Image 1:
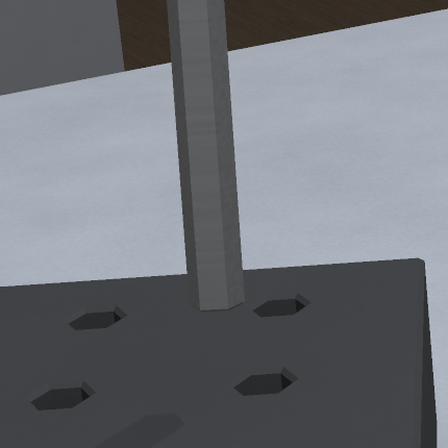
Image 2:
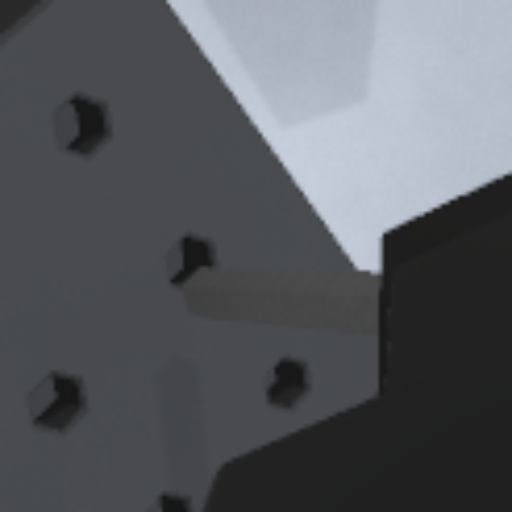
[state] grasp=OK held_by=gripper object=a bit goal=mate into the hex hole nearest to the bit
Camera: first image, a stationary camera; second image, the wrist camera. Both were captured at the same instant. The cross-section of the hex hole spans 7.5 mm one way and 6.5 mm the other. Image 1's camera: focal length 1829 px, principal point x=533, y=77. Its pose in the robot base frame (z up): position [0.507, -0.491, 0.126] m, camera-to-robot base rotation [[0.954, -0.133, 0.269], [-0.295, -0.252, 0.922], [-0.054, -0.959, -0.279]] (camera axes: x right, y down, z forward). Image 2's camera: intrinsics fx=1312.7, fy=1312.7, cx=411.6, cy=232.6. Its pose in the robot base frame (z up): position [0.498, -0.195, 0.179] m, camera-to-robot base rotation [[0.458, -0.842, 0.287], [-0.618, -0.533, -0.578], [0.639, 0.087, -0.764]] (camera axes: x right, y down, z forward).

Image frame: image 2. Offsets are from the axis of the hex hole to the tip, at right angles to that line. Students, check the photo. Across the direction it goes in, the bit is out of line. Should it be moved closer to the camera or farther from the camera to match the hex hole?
Farther
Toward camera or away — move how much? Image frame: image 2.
3 mm away from the camera.
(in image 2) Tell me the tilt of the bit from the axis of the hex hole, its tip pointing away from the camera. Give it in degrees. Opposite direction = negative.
+4.7
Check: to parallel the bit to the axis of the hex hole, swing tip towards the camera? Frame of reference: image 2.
yes
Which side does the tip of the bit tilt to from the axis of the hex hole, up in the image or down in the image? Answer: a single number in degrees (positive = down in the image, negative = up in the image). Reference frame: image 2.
+4.6
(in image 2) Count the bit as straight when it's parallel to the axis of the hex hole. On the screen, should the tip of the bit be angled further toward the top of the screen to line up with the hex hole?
Yes
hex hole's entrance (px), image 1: x=263, y=381
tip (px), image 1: x=217, y=305
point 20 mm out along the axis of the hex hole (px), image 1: x=247, y=231
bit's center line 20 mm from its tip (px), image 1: x=205, y=147
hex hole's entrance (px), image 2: x=192, y=263
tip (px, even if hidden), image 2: x=204, y=293
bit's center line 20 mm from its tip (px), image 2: x=286, y=298
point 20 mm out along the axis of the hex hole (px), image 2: x=276, y=281
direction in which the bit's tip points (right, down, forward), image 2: [-0.59, 0.01, 0.81]
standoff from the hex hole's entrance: 10 mm
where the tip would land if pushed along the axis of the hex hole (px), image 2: x=164, y=284
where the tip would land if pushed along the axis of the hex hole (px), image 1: x=225, y=380
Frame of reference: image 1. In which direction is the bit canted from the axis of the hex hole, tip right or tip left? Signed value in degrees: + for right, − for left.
-2.1
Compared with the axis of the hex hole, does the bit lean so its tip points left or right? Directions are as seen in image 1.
left
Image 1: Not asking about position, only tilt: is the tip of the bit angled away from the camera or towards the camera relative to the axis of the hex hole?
towards
